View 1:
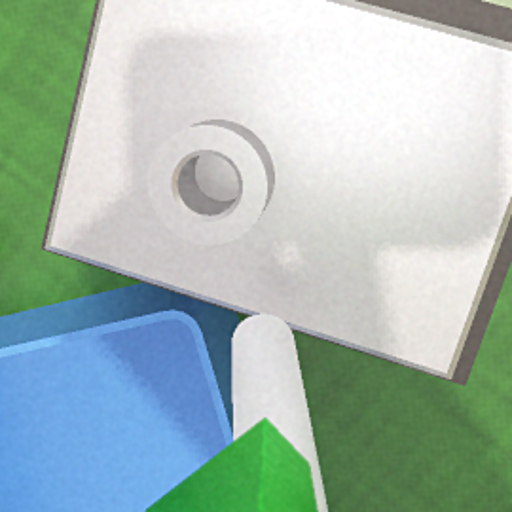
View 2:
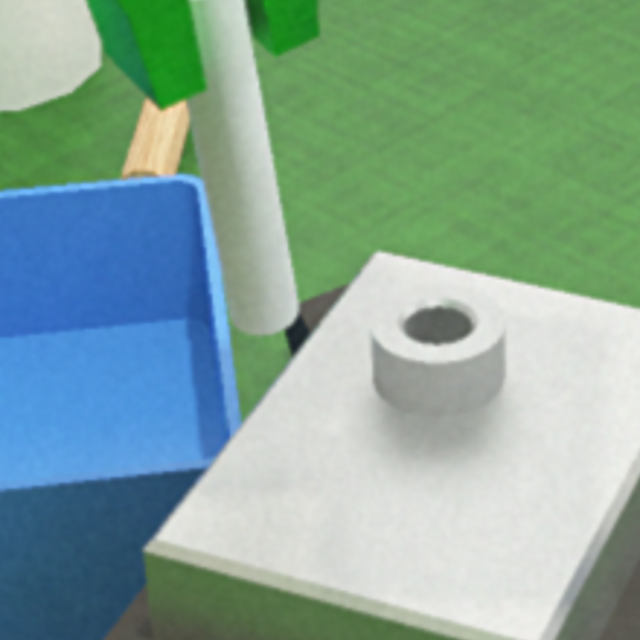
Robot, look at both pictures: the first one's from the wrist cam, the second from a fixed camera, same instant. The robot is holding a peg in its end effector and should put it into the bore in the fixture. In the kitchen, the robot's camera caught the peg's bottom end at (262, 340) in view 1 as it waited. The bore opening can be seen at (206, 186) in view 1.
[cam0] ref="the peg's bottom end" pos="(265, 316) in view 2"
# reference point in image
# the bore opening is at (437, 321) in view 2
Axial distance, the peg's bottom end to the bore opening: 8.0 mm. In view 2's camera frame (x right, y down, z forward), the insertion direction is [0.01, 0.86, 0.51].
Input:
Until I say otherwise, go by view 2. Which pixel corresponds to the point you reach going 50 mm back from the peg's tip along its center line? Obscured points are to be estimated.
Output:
(223, 97)

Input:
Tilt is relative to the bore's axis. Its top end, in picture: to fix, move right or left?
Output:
right

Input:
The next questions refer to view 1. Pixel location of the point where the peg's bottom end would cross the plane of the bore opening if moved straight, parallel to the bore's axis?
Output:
(268, 326)

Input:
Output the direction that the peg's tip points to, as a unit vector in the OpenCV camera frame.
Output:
[0.00, -0.25, 0.97]

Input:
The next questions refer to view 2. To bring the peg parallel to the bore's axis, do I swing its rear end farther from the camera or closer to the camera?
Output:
Farther

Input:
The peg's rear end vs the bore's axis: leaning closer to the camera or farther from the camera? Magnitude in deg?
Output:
Closer, 9°

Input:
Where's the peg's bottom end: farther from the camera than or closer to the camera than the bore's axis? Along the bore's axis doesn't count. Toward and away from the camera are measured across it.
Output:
Closer

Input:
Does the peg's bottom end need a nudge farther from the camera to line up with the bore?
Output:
Yes

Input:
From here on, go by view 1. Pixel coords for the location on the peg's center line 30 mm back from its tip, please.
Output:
(270, 416)

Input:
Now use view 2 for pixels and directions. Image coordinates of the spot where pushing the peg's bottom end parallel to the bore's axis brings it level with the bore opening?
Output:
(267, 353)

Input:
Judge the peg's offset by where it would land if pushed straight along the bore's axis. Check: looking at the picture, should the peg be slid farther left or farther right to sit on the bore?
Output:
Farther right

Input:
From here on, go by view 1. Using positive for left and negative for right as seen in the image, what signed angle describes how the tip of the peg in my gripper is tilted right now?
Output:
10°

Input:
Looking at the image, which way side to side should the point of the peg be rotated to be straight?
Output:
Right

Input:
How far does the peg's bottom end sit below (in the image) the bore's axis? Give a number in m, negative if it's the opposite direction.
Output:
0.0287

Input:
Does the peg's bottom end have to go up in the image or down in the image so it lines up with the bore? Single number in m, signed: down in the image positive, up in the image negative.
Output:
-0.0287
